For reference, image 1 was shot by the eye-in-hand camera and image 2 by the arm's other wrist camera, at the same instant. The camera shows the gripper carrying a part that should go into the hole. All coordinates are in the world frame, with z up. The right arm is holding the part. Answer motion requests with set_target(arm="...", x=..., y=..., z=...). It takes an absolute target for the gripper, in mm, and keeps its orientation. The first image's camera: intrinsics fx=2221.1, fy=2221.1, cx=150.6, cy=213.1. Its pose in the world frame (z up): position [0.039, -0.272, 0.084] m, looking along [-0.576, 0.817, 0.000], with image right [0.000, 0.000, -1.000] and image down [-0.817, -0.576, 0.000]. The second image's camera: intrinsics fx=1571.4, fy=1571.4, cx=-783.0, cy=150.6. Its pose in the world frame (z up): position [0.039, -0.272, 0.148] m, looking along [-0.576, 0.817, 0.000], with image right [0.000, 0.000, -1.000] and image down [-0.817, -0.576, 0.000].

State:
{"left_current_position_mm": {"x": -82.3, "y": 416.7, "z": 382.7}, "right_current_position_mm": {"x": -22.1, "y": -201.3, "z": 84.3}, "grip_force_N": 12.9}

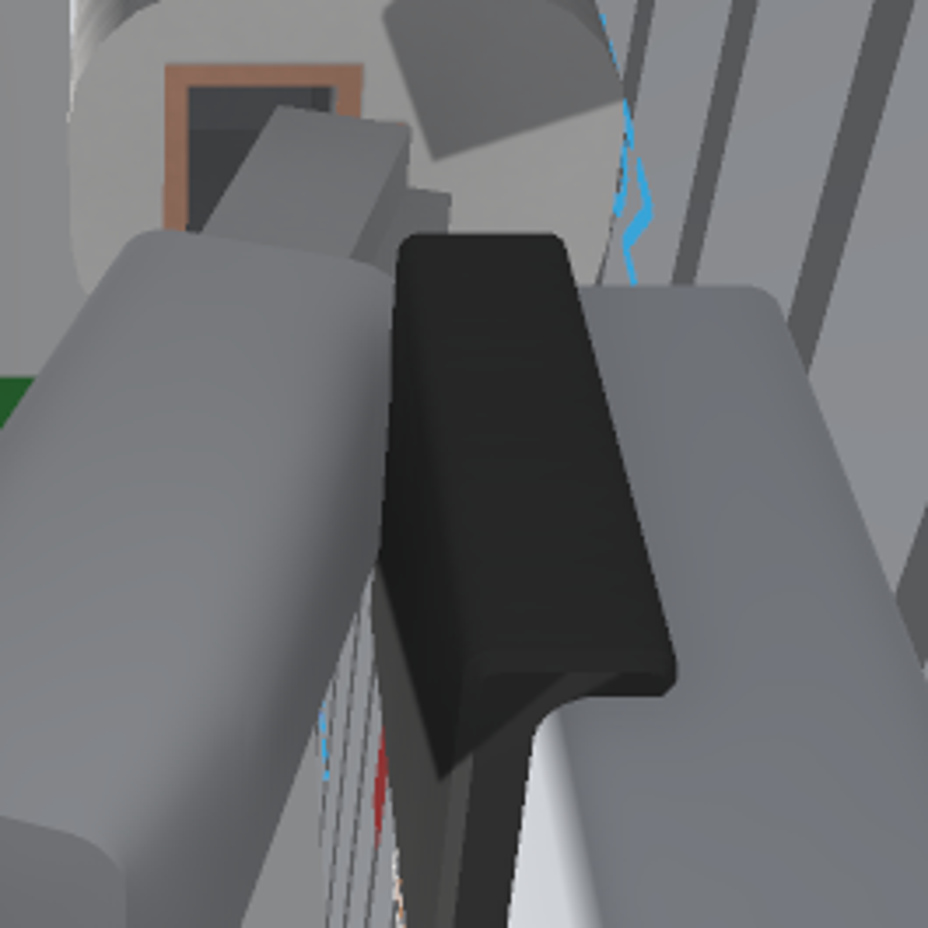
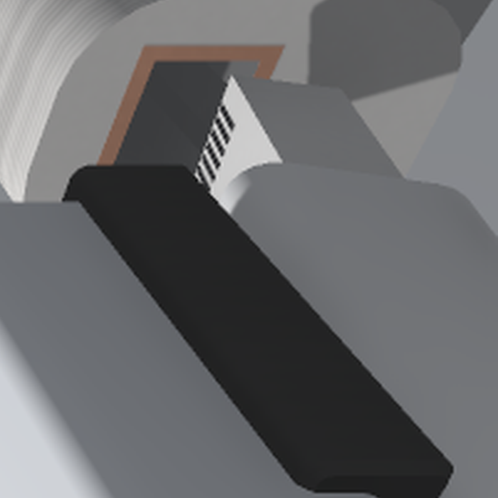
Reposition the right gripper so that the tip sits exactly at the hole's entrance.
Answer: set_target(arm="right", x=-22.6, y=-198.0, z=88.1)
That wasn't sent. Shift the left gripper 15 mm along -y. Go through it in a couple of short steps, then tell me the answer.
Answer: Now at {"x": -82.3, "y": 416.7, "z": 382.7}
Move by {"x": 0.0, "y": -15.0, "z": 0.0}
x: -82.3 + 0.0 = -82.3
y: 416.7 - 15.0 = 401.7
z: 382.7 + 0.0 = 382.7
So: set_target(arm="left", x=-82.3, y=401.7, z=382.7)
